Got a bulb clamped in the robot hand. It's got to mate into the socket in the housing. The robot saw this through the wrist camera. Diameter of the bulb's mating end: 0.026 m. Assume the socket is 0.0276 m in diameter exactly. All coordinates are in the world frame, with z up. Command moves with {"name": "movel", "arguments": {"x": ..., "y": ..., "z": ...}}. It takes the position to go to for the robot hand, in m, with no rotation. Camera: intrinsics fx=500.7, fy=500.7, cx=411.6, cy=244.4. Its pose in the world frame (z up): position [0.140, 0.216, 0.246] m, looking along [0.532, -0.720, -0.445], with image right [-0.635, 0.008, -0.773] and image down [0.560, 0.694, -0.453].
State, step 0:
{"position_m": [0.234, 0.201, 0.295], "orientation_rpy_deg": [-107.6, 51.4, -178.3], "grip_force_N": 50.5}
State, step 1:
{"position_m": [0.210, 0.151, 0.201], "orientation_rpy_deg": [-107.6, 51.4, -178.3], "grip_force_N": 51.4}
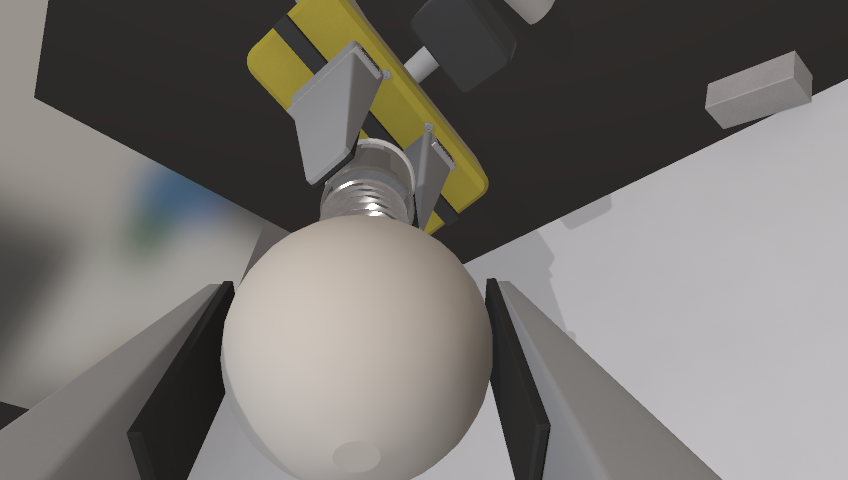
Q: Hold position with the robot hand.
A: {"name": "movel", "arguments": {"x": 0.210, "y": 0.151, "z": 0.201}}

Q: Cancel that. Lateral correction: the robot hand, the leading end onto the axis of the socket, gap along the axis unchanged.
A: {"name": "movel", "arguments": {"x": 0.212, "y": 0.152, "z": 0.199}}
